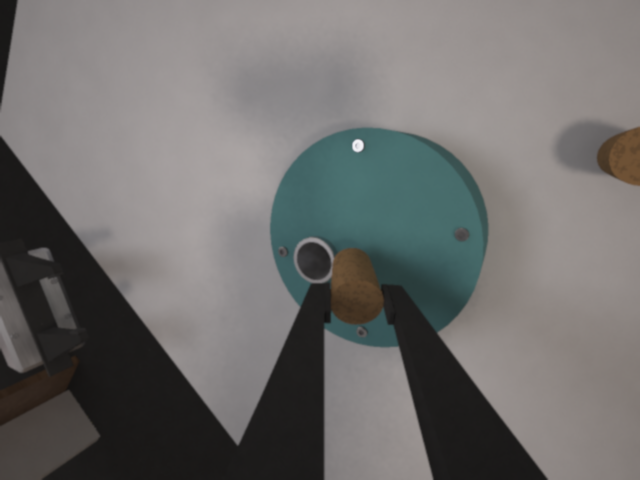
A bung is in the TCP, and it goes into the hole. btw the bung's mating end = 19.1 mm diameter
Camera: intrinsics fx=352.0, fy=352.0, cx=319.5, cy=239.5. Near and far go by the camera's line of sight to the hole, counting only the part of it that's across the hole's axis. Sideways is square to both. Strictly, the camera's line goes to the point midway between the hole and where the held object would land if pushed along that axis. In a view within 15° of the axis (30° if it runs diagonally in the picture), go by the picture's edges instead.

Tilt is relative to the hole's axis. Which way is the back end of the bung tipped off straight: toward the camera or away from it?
The back end is tipped toward the camera.
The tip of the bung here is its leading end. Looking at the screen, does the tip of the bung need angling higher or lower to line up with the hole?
Lower
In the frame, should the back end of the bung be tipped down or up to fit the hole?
up
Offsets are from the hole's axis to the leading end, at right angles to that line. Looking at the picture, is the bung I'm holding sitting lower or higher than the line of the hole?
lower
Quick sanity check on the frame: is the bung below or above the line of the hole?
Below
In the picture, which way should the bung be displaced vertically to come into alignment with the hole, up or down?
Up
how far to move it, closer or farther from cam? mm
farther, 20.8 mm
